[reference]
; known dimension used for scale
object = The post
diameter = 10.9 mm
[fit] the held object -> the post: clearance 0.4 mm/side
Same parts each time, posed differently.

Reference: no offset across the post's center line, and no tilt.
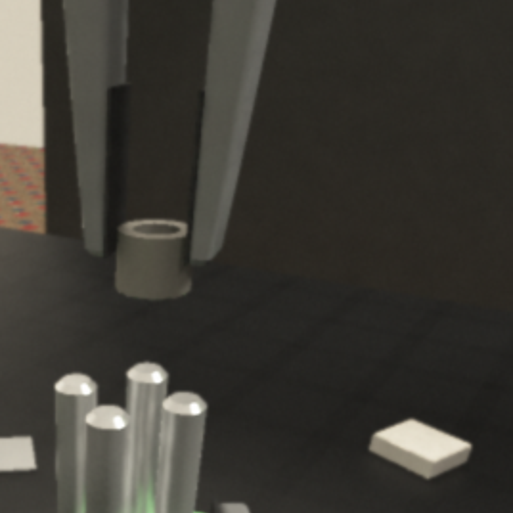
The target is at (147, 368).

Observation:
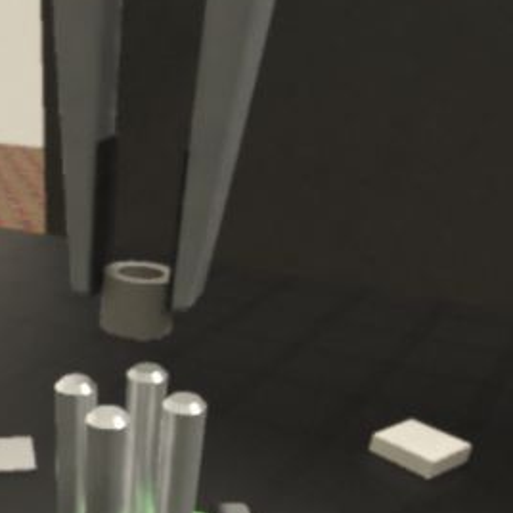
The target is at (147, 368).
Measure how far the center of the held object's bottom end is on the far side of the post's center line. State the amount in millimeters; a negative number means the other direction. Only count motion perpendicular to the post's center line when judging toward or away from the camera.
2
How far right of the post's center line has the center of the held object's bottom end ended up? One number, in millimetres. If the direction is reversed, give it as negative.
-4
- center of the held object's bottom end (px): (135, 326)
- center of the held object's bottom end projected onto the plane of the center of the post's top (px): (133, 365)

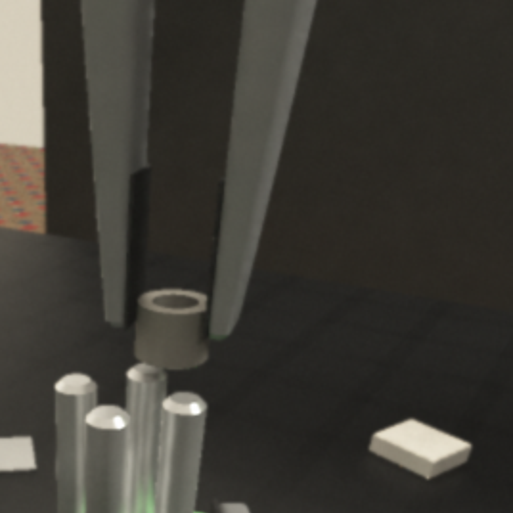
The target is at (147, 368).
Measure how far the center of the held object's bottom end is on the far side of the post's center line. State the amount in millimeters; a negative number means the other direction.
-5
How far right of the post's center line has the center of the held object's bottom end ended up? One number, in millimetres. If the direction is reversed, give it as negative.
6
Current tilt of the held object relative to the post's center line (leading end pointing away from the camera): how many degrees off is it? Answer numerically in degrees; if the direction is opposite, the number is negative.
0
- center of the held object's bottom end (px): (170, 355)
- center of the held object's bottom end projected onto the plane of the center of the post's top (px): (169, 376)

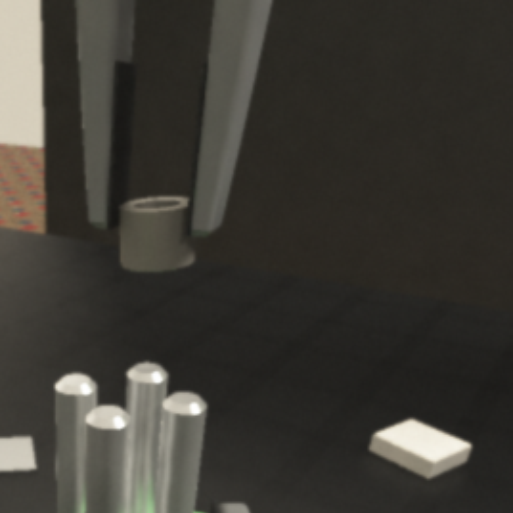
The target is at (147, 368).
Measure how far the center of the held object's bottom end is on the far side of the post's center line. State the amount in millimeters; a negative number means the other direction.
9
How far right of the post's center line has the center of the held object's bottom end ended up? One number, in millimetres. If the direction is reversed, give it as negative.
1
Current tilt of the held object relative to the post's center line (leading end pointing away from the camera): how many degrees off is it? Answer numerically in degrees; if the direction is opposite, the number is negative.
-2
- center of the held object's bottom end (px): (157, 263)
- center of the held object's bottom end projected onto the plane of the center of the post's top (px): (151, 356)

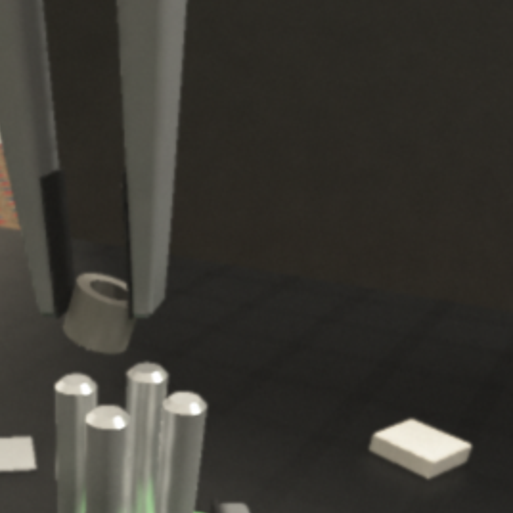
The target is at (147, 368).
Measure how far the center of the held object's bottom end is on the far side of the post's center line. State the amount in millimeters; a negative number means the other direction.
13
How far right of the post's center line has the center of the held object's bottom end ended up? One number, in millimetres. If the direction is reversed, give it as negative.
-15
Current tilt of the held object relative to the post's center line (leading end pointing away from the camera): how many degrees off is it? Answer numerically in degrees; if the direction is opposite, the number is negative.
4
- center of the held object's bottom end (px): (94, 336)
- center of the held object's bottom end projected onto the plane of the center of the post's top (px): (94, 349)

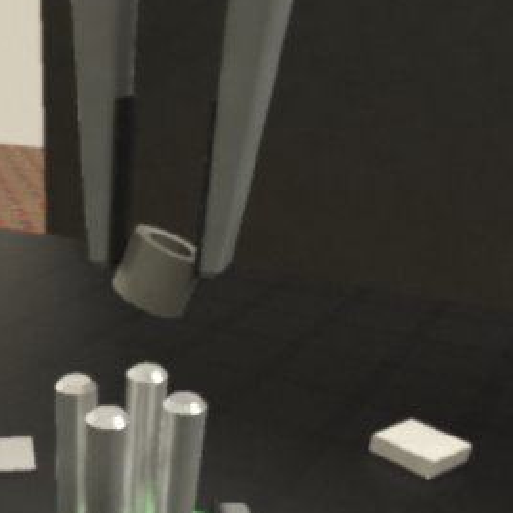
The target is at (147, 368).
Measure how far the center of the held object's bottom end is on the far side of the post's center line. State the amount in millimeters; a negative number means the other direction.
-5
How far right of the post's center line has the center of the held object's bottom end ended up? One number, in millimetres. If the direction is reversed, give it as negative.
-1
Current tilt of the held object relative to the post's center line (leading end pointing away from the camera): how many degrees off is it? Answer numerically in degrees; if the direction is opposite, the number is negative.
1
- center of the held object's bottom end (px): (146, 298)
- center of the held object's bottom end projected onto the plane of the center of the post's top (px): (142, 374)

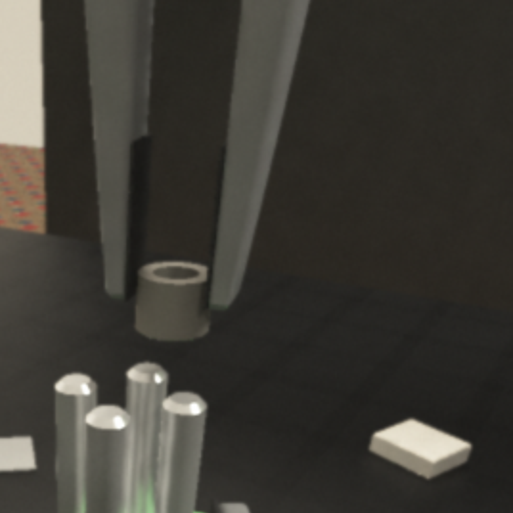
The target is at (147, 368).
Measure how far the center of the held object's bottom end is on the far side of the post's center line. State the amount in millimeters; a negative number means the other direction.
-1
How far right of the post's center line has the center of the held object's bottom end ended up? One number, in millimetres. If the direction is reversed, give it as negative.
6
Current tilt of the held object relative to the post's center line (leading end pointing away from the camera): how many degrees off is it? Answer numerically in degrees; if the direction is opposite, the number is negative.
0
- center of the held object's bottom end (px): (171, 328)
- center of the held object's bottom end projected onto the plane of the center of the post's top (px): (168, 370)

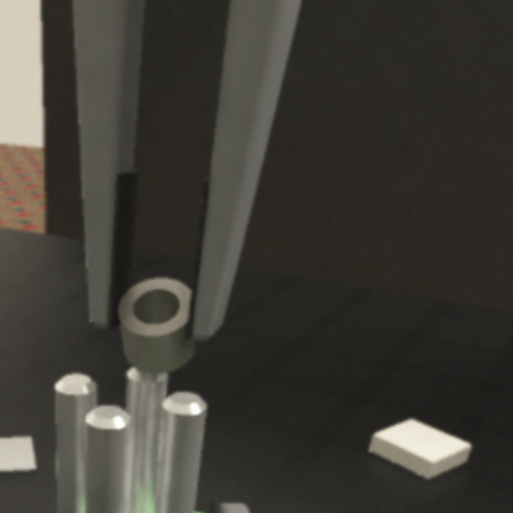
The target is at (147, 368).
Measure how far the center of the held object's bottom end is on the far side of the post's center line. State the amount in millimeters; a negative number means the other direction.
-1
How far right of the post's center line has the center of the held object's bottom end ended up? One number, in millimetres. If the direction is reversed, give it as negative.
3
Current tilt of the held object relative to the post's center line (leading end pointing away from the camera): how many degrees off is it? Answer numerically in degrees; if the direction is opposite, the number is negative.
28
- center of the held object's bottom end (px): (160, 346)
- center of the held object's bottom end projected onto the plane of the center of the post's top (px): (158, 370)
